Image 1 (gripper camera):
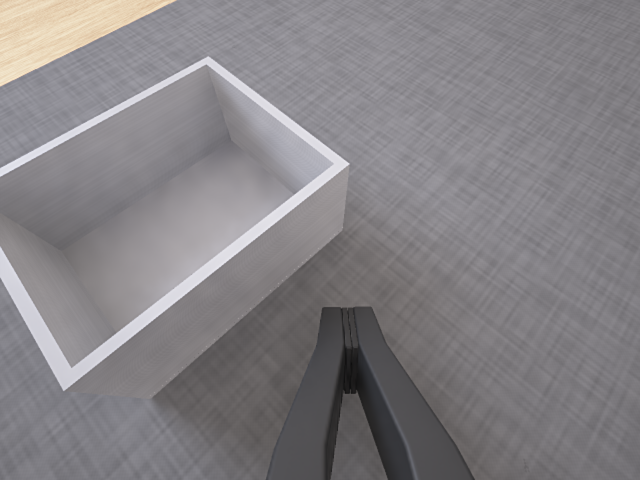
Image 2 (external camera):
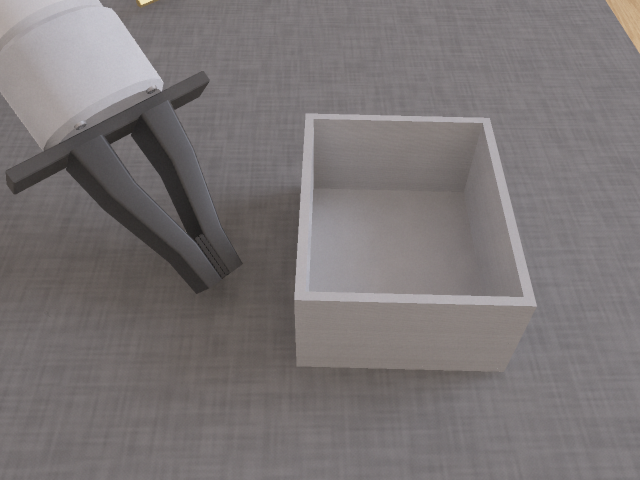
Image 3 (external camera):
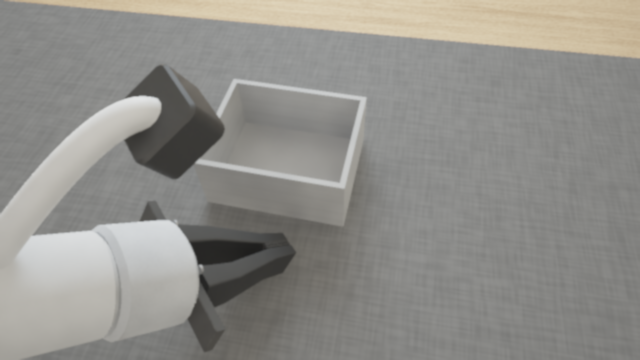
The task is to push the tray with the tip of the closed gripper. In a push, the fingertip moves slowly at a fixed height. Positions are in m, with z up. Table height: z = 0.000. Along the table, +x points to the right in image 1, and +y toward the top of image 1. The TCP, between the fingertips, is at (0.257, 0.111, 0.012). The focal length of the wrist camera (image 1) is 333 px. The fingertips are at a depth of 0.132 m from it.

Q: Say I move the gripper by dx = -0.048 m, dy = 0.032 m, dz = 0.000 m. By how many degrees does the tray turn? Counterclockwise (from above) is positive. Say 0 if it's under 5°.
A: 0

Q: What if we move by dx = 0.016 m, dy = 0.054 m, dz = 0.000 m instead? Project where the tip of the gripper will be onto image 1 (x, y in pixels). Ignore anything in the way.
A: (375, 213)

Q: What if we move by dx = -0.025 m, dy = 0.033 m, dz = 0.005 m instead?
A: (285, 249)
